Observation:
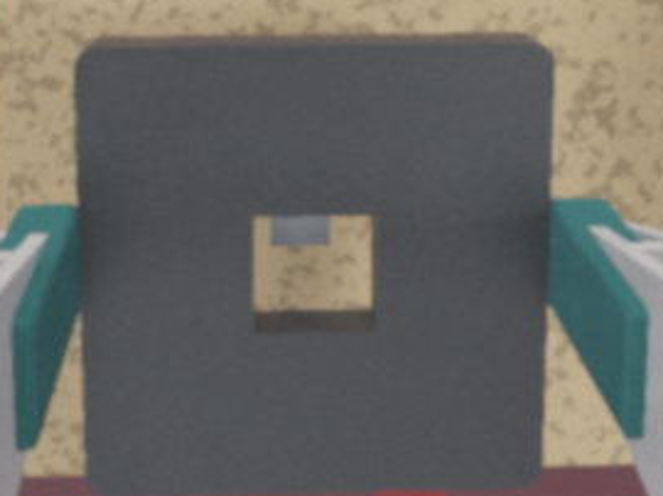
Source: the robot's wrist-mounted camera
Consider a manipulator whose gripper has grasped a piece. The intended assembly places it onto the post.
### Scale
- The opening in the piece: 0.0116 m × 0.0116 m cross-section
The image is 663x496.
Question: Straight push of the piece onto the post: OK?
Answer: Yes. It's lined up and straight, so guide it straight on.

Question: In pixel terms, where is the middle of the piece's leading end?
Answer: (312,254)

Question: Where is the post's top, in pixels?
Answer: (300,217)

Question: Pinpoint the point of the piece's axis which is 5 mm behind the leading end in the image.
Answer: (315,274)

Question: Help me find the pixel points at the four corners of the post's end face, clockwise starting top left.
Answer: (269,188), (330,187), (330,245), (270,246)

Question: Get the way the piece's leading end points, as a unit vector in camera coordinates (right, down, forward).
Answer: [-0.03, -0.15, 0.99]

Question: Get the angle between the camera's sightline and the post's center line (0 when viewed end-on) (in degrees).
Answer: 20.3 degrees

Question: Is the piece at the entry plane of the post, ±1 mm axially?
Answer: No

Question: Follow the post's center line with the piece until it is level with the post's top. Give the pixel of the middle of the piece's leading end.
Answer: (308,225)
